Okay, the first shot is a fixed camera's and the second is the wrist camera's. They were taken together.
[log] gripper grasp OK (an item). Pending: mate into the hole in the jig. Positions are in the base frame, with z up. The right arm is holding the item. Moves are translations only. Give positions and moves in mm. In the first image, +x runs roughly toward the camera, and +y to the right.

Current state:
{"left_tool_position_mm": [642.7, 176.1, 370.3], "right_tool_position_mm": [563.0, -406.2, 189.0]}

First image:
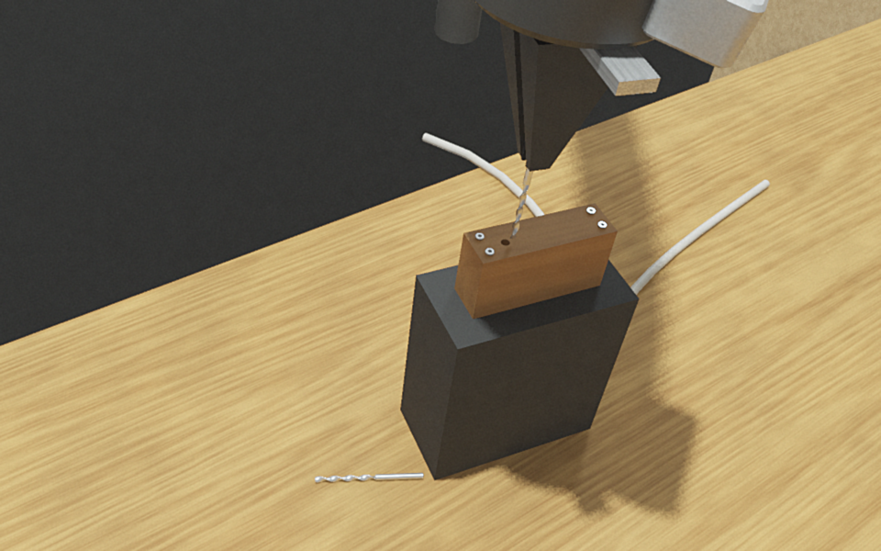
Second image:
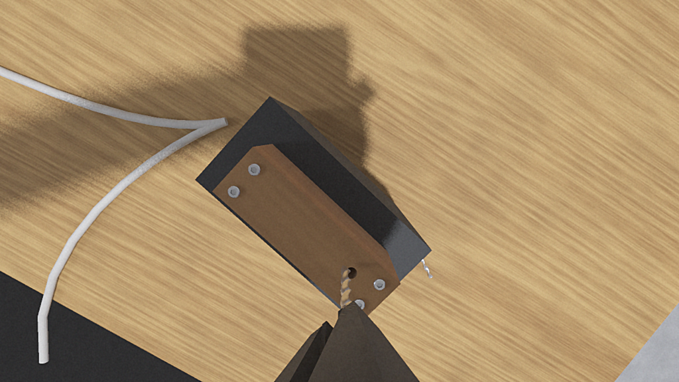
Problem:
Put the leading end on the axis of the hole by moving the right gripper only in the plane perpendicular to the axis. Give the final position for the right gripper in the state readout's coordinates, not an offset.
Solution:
[564.2, -409.0, 189.0]
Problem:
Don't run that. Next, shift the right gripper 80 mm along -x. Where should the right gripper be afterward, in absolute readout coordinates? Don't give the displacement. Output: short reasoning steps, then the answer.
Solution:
Now at [563.0, -406.2, 189.0]
Move by [-80.0, 0.0, 0.0]
x: 563.0 - 80.0 = 483.0
y: -406.2 + 0.0 = -406.2
z: 189.0 + 0.0 = 189.0
Answer: [483.0, -406.2, 189.0]
